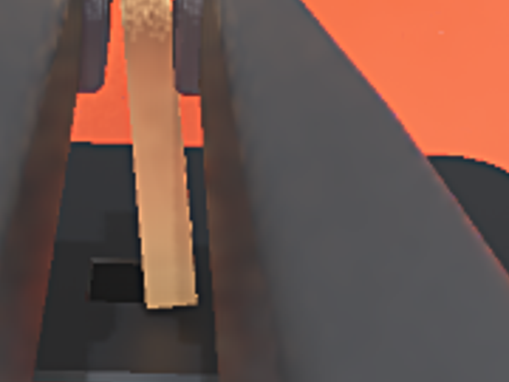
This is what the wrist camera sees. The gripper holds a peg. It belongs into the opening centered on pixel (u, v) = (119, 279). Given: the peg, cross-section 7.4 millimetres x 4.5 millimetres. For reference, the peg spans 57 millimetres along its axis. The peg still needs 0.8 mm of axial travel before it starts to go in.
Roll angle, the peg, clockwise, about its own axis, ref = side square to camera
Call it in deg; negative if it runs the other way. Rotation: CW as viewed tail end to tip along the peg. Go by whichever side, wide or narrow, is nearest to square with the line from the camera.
2
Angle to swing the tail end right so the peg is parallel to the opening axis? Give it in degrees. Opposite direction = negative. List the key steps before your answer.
Tip at [171, 290]
20 mm back along its center line: [152, 75]
If it were straight, that would be at [180, 80]
The difference has a component of 28.0 px left
At about 10.95 px/mm, that's 28.0 / 10.95 = 2.6 mm
Its tail end leans asin(2.6 / 20) = 7° that way, so its tip points right
Final answer: 7
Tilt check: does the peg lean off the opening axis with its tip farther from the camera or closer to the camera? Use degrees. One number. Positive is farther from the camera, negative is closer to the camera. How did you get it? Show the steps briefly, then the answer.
If it were straight, the peg would be seen about 64° from end-on
It's seen about 69° from end-on
Its tail end leans 69 - 64 = 5° farther from the camera, so its tip points closer to the camera
Final answer: -5
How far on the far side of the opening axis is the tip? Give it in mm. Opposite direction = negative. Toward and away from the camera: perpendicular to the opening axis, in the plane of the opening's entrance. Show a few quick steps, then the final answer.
Tip at [171, 290], opening at [119, 279]
Gap along the axis ≈ 0.8 mm
Pushed straight in, it lands at [171, 298]
Its miss has a component of 17.7 px closer to the camera
Scale that way ≈ 5.03 px/mm
Offset = 17.7 / 5.03 = 3.5 mm
Final answer: -3.5
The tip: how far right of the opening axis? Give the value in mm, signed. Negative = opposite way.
4.9
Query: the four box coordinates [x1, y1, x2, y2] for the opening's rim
[88, 258, 148, 301]
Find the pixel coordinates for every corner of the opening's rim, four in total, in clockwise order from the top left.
[93, 258], [148, 260], [147, 301], [88, 299]
